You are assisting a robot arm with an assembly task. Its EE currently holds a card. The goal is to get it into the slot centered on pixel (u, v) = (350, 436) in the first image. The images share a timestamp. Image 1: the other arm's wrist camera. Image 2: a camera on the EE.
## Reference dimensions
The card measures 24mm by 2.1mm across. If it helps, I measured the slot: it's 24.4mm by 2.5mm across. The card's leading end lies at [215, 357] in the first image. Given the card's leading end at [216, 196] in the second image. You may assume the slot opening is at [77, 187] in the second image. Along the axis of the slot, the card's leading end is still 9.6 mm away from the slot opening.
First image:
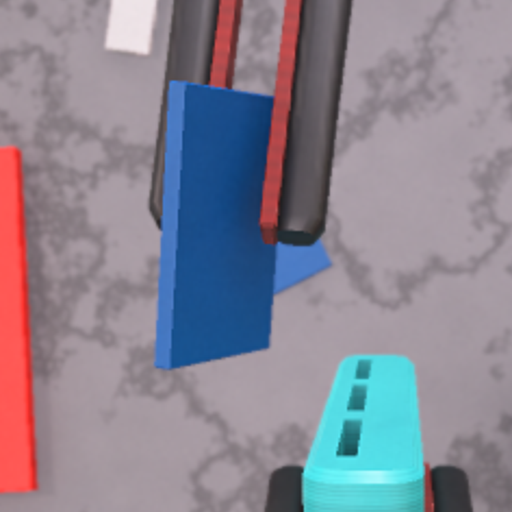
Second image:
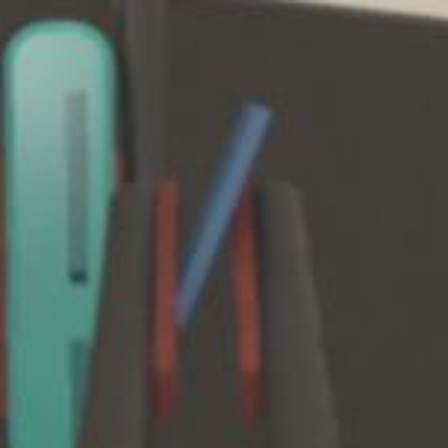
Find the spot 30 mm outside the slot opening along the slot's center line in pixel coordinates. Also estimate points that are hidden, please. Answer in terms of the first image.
[351, 190]

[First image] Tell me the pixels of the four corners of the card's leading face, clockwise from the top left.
[154, 367], [255, 346], [269, 348], [169, 370]

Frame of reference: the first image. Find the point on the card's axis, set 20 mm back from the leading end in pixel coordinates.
[226, 193]

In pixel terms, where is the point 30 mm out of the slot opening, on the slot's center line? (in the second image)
[79, 212]

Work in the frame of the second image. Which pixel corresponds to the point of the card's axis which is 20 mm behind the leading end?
[218, 208]

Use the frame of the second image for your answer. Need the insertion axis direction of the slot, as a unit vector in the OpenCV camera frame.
[-0.08, -0.03, 1.00]

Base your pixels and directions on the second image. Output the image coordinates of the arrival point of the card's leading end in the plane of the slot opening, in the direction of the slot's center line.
[209, 189]

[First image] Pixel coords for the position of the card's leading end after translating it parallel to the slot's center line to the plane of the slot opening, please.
[217, 434]

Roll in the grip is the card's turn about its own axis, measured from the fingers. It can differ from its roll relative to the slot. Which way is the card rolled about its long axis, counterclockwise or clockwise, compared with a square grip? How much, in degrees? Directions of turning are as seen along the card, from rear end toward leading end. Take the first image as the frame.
23 degrees clockwise

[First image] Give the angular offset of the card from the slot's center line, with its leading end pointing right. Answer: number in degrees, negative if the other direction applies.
-5

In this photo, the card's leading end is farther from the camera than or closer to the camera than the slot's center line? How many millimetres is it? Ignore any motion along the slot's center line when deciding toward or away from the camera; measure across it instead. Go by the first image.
2.0 mm farther

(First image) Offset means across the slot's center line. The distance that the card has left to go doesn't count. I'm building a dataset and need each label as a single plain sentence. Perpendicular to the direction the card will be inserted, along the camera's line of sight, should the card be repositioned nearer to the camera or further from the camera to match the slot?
It should be repositioned nearer to the camera.

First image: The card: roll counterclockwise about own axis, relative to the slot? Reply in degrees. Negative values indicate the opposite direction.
-23

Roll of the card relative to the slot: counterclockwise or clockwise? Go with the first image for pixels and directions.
clockwise

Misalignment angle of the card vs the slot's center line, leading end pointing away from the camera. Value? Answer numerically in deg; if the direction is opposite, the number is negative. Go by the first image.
2

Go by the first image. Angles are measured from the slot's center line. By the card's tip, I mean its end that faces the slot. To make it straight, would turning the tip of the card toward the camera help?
Yes

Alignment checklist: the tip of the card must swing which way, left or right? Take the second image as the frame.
left

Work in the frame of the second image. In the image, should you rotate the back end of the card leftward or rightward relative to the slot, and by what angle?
Rightward, 5°
